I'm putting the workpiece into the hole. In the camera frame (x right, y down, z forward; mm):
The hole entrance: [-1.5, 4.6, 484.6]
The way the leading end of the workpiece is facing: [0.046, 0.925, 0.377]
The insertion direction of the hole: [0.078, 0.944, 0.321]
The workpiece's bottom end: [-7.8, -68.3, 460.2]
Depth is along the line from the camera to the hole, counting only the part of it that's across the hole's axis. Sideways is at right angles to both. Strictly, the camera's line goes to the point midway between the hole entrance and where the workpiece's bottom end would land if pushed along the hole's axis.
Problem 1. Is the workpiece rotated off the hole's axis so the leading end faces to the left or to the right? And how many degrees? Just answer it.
Left, 2 degrees
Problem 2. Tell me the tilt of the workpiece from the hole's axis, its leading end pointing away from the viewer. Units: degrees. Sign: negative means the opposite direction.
3
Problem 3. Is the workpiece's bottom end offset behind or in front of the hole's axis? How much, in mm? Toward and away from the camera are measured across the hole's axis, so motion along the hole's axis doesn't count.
0 mm
